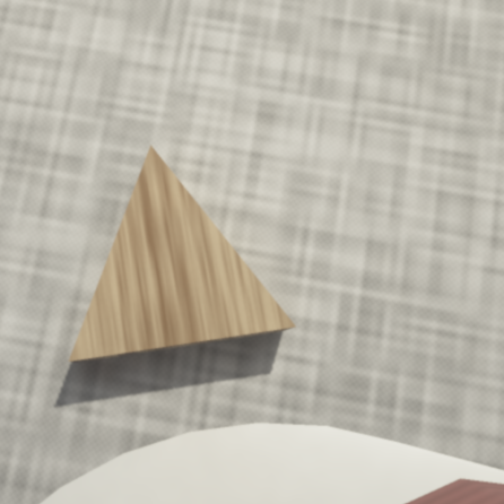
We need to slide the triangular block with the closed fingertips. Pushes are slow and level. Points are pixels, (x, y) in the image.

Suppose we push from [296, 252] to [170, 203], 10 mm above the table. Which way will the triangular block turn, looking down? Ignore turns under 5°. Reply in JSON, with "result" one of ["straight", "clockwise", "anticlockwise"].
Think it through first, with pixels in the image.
In the image, it goes mostly left.
The center of mass is at [170, 279].
The push's line passes above the center of mass.
Pushing left, above the center of mass, turns it counterclockwise.
Answer: {"result": "anticlockwise"}
